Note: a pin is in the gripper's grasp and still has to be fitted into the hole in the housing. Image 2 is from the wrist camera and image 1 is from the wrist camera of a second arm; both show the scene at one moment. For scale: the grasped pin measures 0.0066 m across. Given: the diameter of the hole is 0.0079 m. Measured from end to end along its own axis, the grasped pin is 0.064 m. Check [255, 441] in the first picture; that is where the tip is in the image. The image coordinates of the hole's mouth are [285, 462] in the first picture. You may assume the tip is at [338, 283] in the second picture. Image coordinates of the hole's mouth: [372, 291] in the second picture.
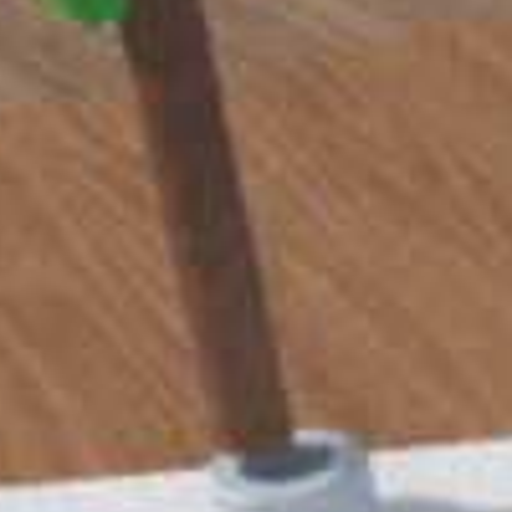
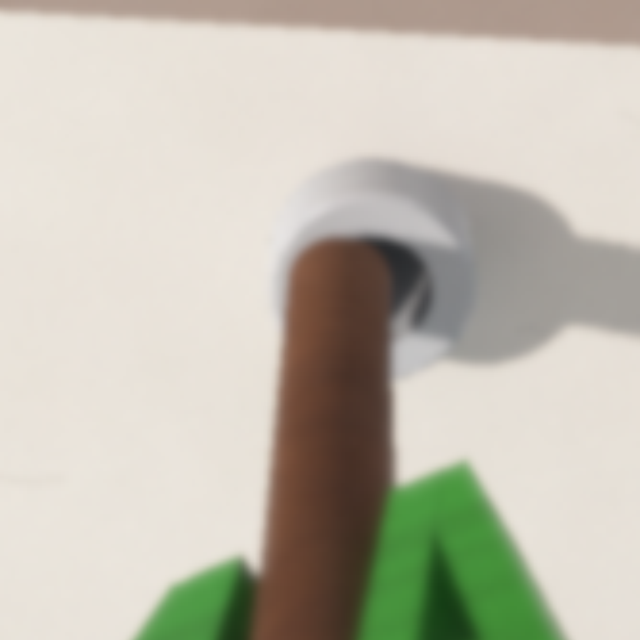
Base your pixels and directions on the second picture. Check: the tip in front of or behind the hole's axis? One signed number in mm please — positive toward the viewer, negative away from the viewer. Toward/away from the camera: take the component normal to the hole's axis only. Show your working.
The second picture: tip at [338, 283], hole at [372, 291]
The first picture: tip at [255, 441], hole at [285, 462]
Let g be the gap along the axis, d the offset away from the second picture's camera, and s the offset to the right in the second picture
s ≈ -2.2 mm
In the second picture it looks -0.6 mm out along the axis: 0.41 g + 0.91 d + 0.02 s = -0.6
In the first picture it looks 2.1 mm out along the axis: 0.92 g - 0.39 d - 0.03 s = 2.1
Solving: g = 1.6 mm, d = -1.3 mm
Answer: 1.3
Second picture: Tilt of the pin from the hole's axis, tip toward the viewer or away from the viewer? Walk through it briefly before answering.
Tip at [338, 283]
30 mm back along its center line: [331, 511]
If it were straight, that would be at [335, 531]
The difference has a component of 20.6 px toward the viewer
At about 17.65 px/mm, that's 20.6 / 17.65 = 1.2 mm
Its tail end leans asin(1.2 / 30) = 2° that way, so its tip points away from the viewer
Answer: Away
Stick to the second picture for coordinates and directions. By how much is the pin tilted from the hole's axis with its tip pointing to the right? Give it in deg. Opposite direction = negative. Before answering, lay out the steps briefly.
Tip at [338, 283]
30 mm back along its center line: [331, 511]
If it were straight, that would be at [335, 531]
The difference has a component of 3.5 px to the left
At about 20.21 px/mm, that's 3.5 / 20.21 = 0.2 mm
Its tail end leans asin(0.2 / 30) = 0° that way
Answer: 0
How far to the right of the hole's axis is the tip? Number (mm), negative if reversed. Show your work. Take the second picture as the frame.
Tip at [338, 283], hole at [372, 291]
Gap along the axis ≈ 1.6 mm
Pushed straight in, it lands at [338, 273]
Its miss has a component of 33.6 px to the left
Scale that way ≈ 15.57 px/mm
Offset = 33.6 / 15.57 = 2.2 mm
Answer: -2.2
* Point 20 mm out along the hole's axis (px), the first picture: [235, 230]
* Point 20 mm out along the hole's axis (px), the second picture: [376, 441]
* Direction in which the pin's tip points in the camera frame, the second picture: [-0.09, -0.28, 0.95]
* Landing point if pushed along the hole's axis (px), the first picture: [259, 459]
